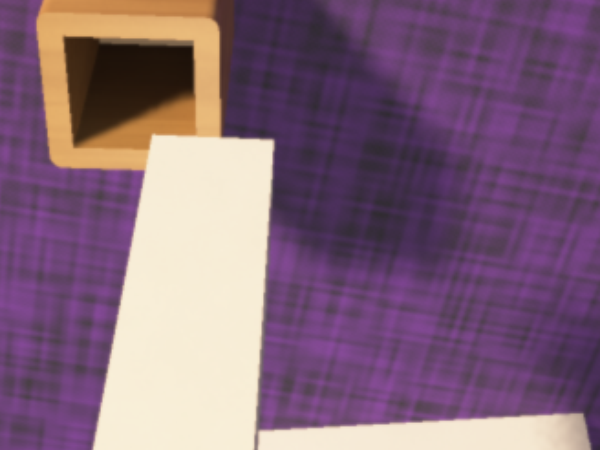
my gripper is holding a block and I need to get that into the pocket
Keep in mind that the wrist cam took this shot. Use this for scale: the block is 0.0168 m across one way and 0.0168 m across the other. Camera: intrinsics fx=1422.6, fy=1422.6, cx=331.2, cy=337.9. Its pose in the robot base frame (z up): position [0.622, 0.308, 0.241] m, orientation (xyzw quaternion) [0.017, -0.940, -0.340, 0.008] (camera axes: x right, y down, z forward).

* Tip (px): x=213, y=187
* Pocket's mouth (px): x=131, y=95
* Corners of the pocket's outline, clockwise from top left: x=62, y=36, x=193, y=40, x=196, y=151, x=73, y=147
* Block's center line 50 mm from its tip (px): x=184, y=429
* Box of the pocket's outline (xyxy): [62, 36, 196, 151]
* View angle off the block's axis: 34.1°
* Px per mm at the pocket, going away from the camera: 5.5
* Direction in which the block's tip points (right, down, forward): [0.00, -0.64, 0.77]
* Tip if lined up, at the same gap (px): x=112, y=188
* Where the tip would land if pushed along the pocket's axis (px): x=223, y=94
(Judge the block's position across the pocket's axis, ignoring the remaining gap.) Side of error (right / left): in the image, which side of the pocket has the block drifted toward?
Right
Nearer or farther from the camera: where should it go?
farther
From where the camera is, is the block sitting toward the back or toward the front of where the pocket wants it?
front
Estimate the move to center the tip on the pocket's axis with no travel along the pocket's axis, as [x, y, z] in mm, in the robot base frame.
[14.4, 0.6, 0.0]
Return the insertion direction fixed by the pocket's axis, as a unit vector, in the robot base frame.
[0.00, 0.00, -1.00]
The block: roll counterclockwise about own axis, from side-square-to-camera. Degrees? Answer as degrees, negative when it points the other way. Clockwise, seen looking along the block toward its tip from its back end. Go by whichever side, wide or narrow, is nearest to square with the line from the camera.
5.9
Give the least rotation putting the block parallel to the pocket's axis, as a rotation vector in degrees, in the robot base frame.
[0, 0, 0]
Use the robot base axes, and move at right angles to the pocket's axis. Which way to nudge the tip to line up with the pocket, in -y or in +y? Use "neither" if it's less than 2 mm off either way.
neither
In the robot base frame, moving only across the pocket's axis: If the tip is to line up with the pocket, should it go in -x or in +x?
+x
